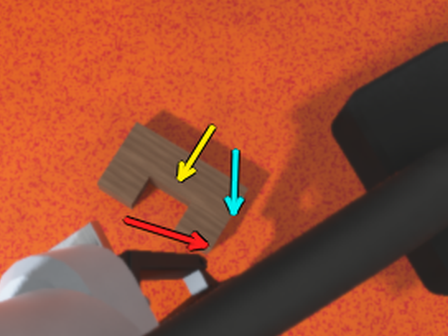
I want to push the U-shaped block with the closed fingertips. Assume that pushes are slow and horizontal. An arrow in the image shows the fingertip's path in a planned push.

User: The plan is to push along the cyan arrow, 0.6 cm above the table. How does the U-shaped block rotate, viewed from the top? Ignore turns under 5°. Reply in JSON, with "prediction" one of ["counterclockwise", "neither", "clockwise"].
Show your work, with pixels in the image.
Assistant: The push goes from (235, 151) to (233, 212).
In the image, it goes mostly down.
The center of mass is at (173, 185).
The push's line passes right of the center of mass.
Pushing down, right of the center of mass, turns it clockwise.
Answer: {"prediction": "clockwise"}
